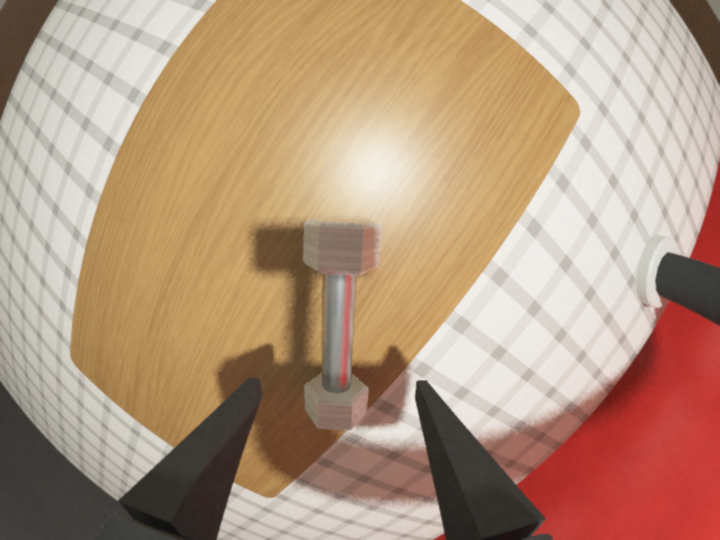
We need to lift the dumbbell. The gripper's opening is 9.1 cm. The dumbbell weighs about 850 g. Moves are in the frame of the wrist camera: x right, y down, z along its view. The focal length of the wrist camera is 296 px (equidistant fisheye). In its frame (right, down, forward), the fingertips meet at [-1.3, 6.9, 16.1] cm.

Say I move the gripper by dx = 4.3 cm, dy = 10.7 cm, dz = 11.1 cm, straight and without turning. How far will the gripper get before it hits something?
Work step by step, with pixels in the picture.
Path of the gripper's tip: [336, 390] to [388, 440]
Height above the table: 8.8 cm to 0.6 cm
After 8.7 cm, a finger hits the dumbbell at [316, 425].
Answer: About 8.7 cm

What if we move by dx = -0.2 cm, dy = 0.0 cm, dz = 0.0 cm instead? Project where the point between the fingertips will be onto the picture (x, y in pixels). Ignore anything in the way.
[333, 390]

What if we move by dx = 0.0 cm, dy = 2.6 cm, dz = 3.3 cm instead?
[341, 405]
